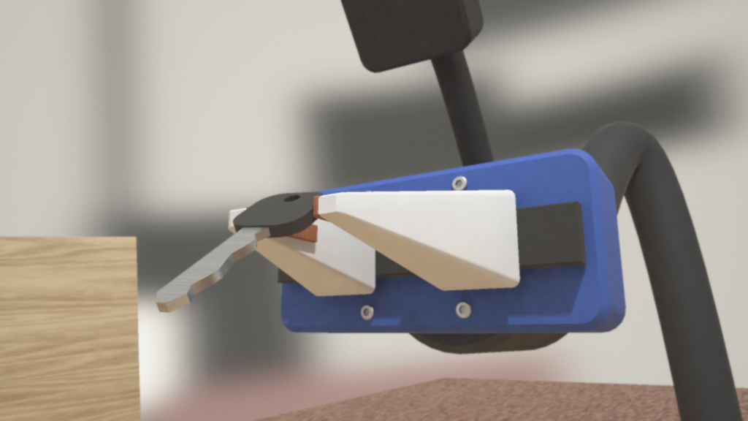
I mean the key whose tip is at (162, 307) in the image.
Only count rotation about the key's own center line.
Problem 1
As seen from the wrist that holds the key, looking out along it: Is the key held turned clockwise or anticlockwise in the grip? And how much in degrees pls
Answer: anticlockwise, 7°
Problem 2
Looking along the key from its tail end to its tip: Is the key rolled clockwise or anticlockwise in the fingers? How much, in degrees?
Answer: anticlockwise, 7°
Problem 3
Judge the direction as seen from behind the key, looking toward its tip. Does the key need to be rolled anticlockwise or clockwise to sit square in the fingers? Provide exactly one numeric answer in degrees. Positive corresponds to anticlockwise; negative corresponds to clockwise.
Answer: -7
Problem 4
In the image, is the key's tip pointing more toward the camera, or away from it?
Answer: toward
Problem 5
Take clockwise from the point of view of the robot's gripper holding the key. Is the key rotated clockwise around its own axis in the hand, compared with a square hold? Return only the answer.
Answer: no
